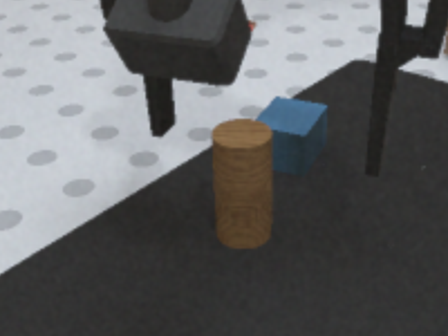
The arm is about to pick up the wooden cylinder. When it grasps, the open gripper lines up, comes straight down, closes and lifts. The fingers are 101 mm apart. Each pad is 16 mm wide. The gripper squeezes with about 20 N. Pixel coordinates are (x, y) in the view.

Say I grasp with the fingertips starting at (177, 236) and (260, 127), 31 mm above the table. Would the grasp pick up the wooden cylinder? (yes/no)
yes
